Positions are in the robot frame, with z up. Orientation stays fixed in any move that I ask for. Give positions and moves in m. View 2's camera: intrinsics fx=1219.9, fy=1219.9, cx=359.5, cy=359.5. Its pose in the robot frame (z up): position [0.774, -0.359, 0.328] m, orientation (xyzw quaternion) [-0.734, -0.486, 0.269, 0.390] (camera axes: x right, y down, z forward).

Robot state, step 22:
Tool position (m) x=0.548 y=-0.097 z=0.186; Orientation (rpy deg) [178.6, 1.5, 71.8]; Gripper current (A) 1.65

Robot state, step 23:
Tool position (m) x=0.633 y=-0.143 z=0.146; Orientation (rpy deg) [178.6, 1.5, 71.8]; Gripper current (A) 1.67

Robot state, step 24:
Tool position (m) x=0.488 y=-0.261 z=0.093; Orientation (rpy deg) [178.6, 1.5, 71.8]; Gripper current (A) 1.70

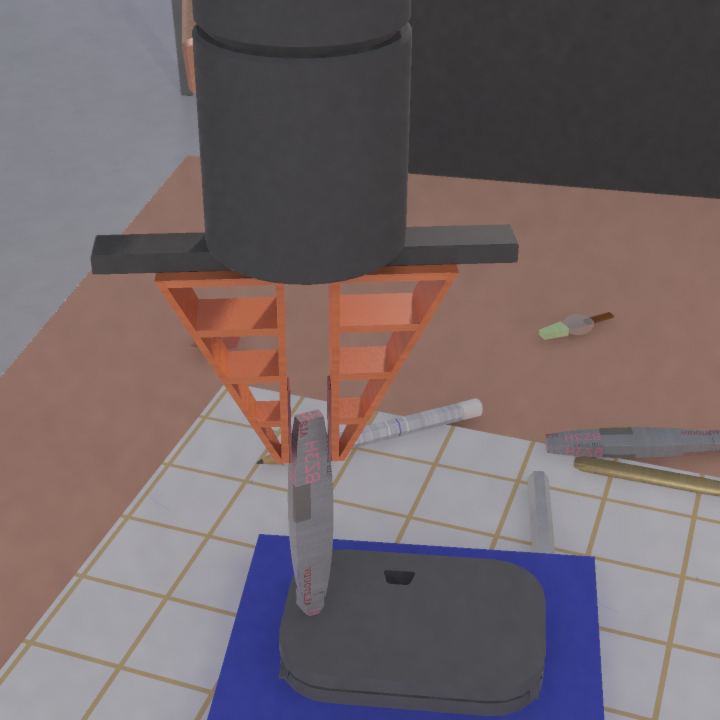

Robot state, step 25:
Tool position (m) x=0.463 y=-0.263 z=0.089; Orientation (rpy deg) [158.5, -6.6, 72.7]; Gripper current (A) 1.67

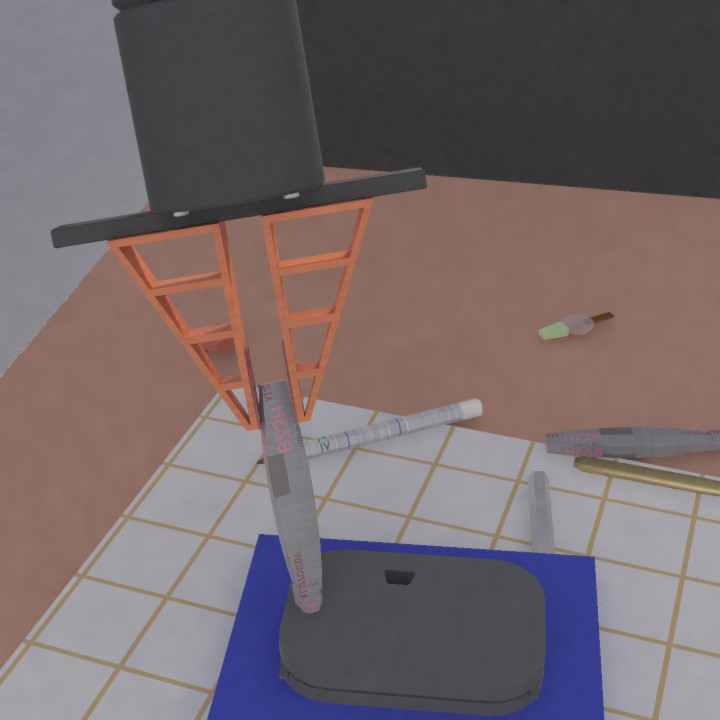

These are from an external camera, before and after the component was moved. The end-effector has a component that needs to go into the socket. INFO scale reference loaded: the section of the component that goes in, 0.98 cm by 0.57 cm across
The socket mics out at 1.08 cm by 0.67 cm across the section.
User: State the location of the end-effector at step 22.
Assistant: x=0.548 y=-0.097 z=0.186
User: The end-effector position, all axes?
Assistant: x=0.463 y=-0.263 z=0.089
